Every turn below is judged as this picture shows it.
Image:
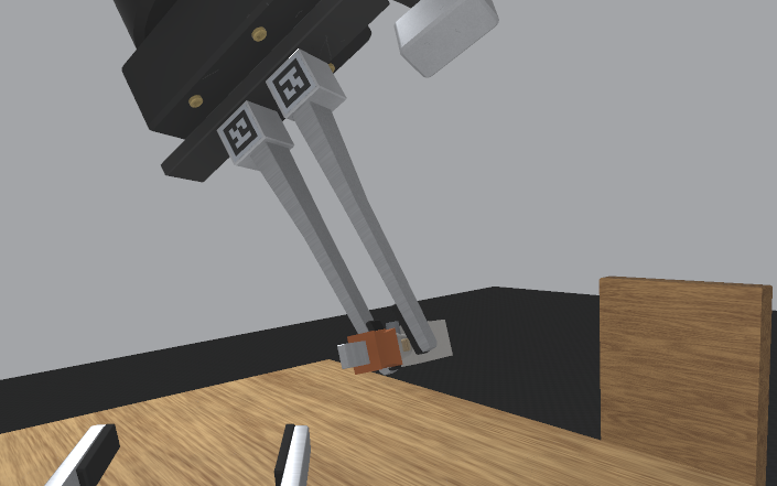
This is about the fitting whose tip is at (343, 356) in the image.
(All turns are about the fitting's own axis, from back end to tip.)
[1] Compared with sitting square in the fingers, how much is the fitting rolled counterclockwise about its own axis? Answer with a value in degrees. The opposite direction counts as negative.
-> -18
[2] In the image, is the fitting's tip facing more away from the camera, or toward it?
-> toward
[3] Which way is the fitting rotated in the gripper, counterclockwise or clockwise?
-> clockwise
